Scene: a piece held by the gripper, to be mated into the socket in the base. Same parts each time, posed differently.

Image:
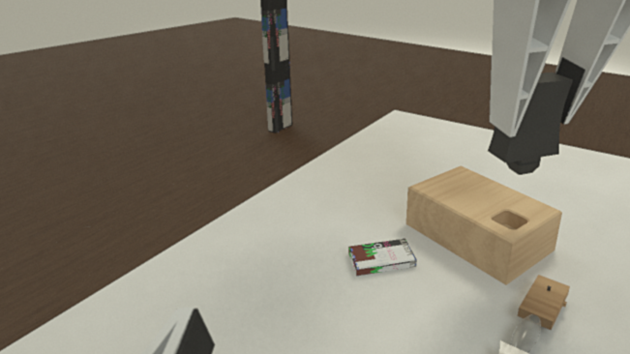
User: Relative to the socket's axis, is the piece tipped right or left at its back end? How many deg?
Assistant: Right, 0.1°
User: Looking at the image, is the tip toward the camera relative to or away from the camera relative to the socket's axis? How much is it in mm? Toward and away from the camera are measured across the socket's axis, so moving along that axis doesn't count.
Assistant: Toward, 1.0 mm

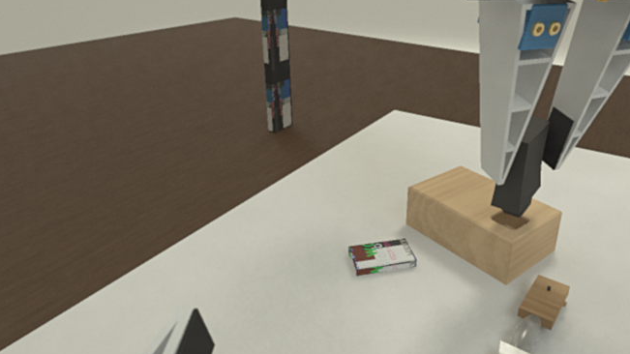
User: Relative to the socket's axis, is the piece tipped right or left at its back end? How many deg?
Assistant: Left, 0.8°

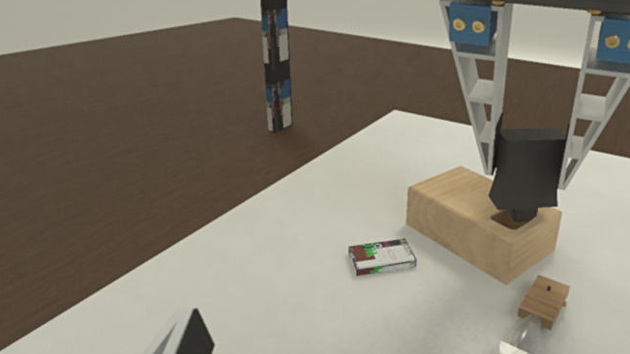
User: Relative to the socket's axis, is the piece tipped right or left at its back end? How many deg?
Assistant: 0.0°
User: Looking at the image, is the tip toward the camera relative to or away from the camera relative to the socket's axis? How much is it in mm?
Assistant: Away, 3.5 mm

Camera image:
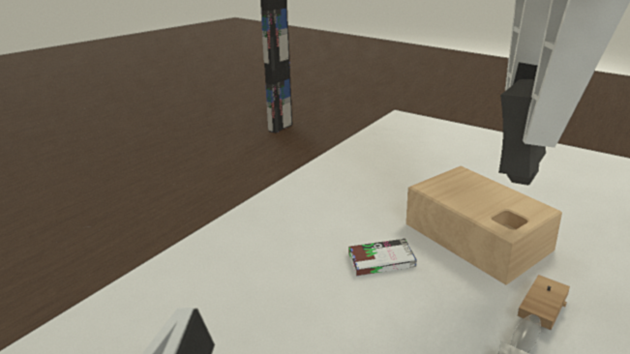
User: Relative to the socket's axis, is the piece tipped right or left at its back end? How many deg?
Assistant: Left, 5.5°
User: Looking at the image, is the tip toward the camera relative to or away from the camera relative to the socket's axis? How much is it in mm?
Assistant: Toward, 4.6 mm

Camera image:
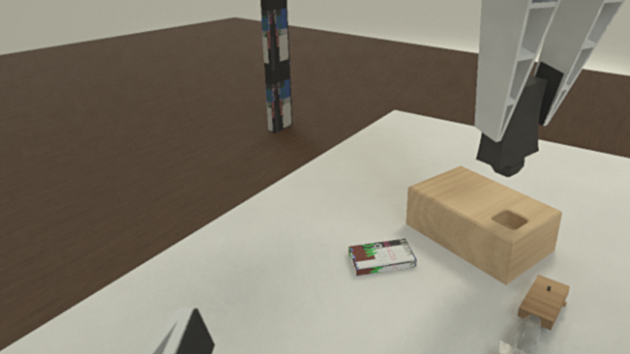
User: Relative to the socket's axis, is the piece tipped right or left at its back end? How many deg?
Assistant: Left, 2.2°
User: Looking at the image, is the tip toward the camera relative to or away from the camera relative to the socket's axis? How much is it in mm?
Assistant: Away, 1.9 mm

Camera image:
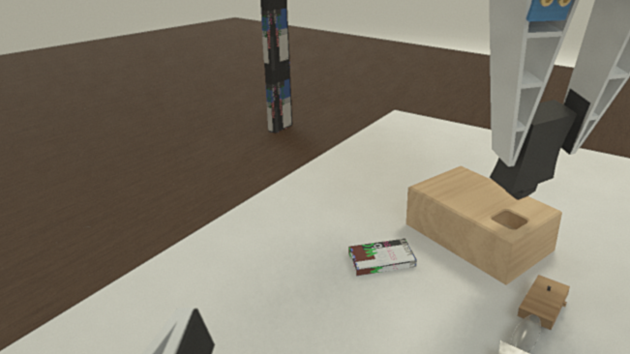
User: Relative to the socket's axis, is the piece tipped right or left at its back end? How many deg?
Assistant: Right, 8.5°
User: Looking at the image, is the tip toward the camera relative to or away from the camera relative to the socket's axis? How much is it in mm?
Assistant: Toward, 1.0 mm

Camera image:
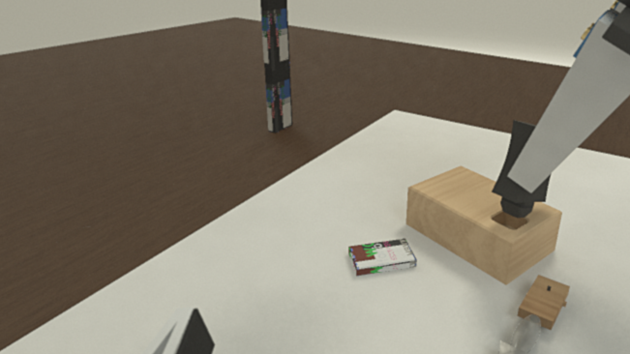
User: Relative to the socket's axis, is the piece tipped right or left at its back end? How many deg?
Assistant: Right, 8.6°
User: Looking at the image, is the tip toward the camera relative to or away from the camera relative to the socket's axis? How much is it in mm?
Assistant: Toward, 1.1 mm

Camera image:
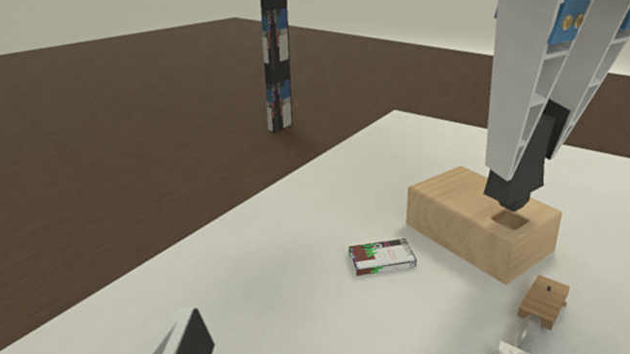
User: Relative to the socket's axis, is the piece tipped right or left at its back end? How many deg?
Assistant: 0.0°
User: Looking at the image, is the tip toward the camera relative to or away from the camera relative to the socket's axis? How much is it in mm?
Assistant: 0.0 mm
